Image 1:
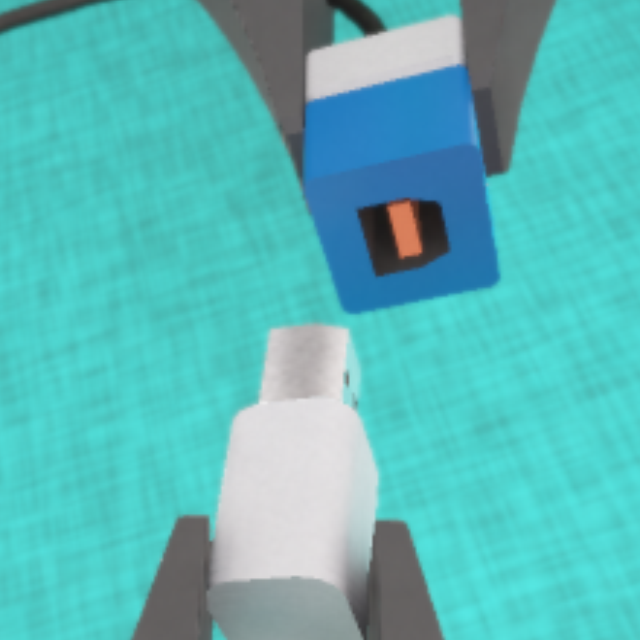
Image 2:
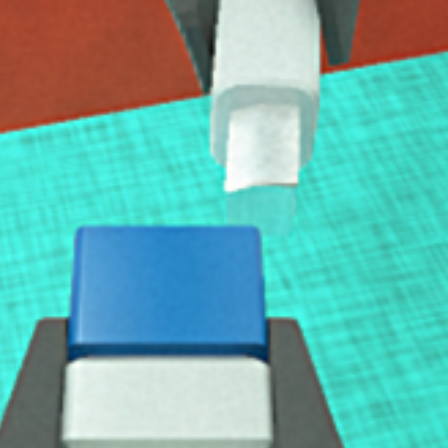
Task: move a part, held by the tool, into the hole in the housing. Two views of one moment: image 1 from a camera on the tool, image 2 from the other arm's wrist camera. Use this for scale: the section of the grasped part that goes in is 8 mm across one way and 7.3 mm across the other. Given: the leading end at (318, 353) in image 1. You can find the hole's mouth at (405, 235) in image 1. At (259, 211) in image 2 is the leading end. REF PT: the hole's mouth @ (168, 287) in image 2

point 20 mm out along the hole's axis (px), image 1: (414, 380)
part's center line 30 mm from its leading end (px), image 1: (287, 616)
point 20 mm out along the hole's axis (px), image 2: (168, 142)
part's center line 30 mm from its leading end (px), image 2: (267, 27)
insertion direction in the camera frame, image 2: [0.00, 0.82, -0.57]
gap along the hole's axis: 11.9 mm
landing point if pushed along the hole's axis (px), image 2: (265, 301)
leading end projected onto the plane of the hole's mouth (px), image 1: (318, 270)
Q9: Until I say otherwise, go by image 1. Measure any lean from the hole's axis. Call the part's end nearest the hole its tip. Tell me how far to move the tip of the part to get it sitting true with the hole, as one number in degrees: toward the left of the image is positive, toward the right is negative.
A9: 5°
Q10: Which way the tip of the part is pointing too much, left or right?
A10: It points too much to the right.
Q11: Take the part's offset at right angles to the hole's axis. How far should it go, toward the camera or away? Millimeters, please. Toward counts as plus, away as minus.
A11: +4.0 mm
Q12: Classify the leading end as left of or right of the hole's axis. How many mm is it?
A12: left, 8.8 mm
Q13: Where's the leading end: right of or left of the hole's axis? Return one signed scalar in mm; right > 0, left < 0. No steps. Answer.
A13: -8.8
